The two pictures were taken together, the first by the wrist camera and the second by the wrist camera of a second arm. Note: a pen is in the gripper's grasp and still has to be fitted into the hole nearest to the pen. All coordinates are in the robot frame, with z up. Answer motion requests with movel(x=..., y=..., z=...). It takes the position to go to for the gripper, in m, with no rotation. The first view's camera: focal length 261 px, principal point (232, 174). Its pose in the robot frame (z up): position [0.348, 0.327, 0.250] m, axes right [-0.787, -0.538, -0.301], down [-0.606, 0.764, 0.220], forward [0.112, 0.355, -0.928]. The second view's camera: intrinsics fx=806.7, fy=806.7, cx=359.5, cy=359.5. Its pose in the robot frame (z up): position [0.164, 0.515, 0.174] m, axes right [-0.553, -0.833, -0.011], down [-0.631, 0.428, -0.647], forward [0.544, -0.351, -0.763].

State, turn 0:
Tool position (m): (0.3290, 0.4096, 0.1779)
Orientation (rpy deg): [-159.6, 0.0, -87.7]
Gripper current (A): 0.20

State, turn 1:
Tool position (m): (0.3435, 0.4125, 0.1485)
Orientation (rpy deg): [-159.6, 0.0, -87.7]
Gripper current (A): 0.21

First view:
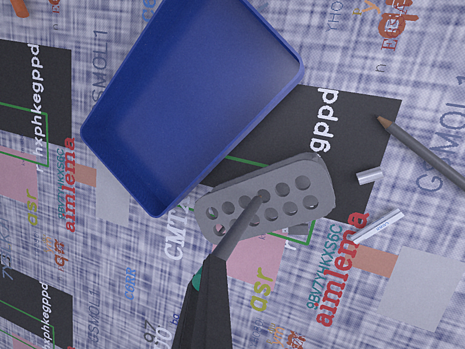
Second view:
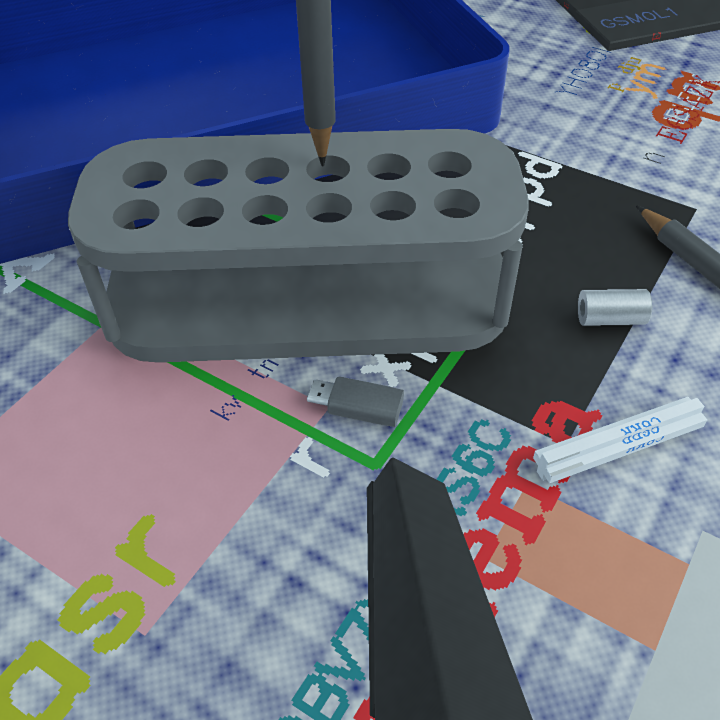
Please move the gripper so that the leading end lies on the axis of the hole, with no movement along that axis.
movel(x=0.3414, y=0.4119, z=0.1485)
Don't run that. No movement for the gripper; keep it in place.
movel(x=0.3435, y=0.4125, z=0.1485)
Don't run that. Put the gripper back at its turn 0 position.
movel(x=0.3290, y=0.4096, z=0.1779)
